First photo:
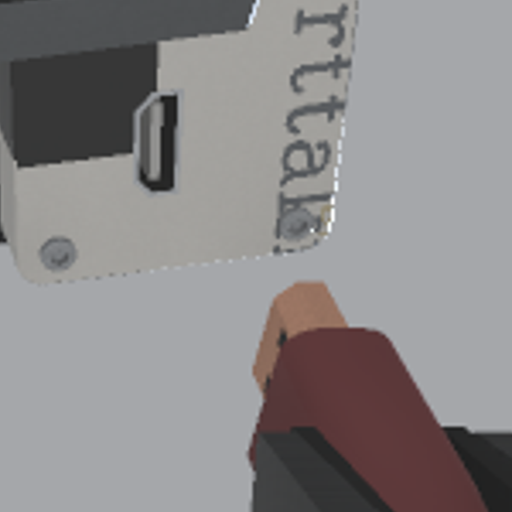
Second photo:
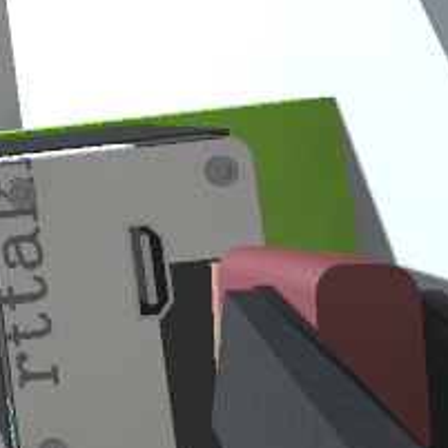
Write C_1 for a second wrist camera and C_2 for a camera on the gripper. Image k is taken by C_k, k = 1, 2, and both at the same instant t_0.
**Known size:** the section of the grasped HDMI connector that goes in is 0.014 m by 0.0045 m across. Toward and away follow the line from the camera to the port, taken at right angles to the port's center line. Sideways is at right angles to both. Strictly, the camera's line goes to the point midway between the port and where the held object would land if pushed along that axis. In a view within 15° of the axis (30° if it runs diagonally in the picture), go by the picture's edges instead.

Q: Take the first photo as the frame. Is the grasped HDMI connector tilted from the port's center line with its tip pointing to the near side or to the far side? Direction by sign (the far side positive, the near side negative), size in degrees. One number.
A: -1.5
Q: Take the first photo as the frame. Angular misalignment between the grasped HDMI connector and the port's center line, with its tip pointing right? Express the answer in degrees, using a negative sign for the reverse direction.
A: 6.0
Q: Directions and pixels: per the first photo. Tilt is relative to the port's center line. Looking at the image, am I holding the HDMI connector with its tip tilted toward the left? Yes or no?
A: No
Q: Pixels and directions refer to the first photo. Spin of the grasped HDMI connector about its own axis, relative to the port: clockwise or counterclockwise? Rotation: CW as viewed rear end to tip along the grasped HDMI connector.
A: clockwise
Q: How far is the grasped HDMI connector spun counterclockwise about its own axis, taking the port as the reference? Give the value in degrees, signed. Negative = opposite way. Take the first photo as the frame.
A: -6.7
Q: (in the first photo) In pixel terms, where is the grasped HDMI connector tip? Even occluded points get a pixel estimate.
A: [283, 334]
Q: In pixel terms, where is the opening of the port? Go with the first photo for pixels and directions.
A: [157, 145]
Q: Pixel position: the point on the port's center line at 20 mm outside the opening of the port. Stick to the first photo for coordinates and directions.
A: [213, 228]
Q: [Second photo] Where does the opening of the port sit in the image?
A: [150, 270]
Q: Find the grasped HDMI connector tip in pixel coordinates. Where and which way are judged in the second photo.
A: [231, 320]
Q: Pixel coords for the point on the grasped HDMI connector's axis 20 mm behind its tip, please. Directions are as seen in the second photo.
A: [309, 344]
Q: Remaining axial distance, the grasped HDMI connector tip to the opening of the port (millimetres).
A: 39.6 mm
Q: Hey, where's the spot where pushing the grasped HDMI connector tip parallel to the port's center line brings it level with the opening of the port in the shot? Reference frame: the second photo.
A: [150, 269]
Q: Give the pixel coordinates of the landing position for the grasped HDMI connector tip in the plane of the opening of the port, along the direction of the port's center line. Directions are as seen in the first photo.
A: [157, 145]
